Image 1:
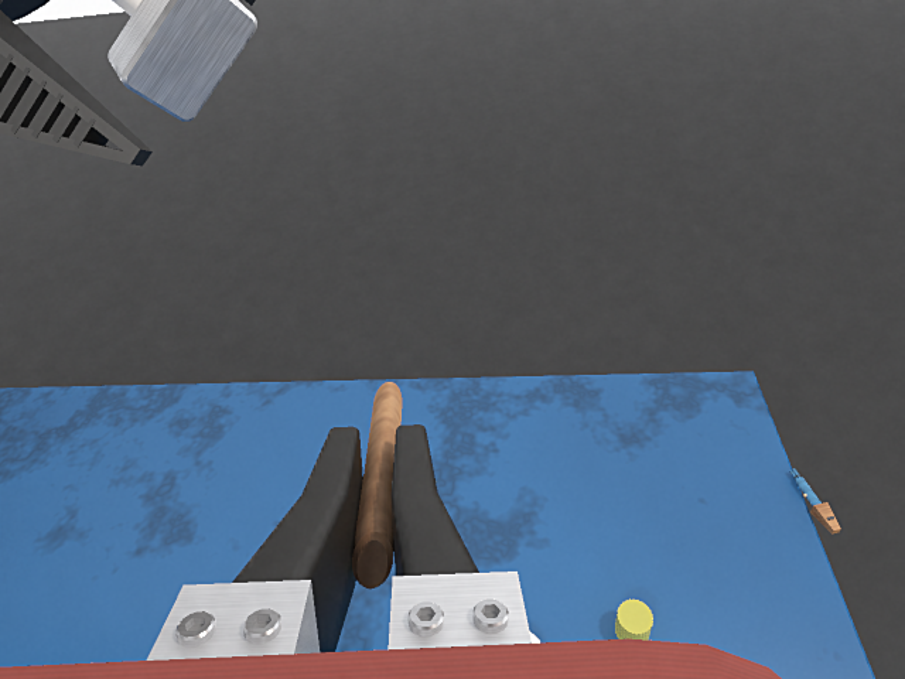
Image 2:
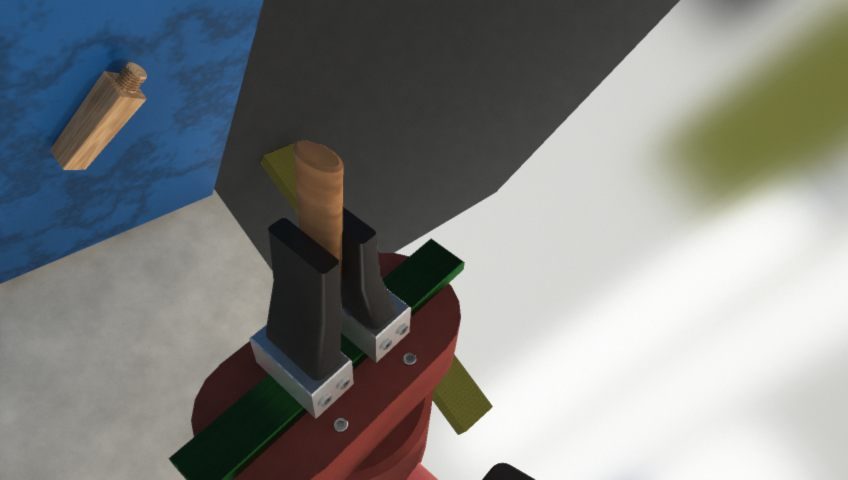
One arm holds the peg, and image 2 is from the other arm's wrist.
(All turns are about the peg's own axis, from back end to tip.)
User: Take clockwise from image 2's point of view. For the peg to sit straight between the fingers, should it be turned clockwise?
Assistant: yes

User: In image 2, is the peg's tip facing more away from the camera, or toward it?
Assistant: toward

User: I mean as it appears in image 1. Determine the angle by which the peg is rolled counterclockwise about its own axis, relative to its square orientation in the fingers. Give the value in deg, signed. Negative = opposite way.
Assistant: -8
